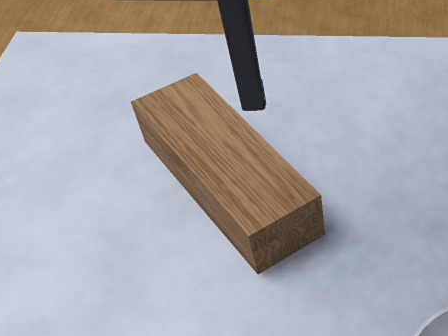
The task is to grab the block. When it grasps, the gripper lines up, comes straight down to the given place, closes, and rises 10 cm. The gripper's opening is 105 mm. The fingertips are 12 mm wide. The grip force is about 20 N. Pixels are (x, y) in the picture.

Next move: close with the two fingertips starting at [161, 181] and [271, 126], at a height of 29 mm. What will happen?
It's held firmly, and lifts cleanly.
